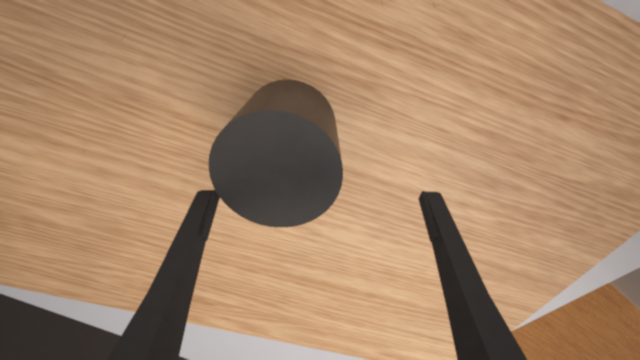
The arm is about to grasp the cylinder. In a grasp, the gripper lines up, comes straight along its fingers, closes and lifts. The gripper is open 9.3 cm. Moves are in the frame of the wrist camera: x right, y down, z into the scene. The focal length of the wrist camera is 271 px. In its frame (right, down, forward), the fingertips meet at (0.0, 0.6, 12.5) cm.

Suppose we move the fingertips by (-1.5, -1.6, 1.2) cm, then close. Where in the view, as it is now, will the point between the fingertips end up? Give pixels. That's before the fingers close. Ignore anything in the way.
(289, 160)

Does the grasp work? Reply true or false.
true
